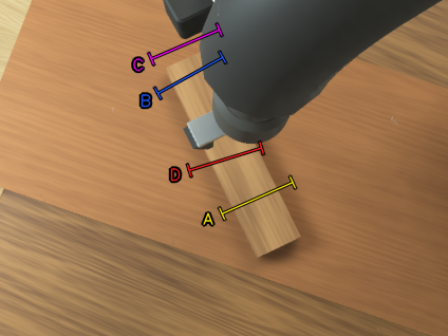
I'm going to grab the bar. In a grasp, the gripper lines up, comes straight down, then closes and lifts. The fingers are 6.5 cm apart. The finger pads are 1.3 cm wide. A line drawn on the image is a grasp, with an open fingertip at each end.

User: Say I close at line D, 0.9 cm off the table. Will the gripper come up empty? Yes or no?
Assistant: No
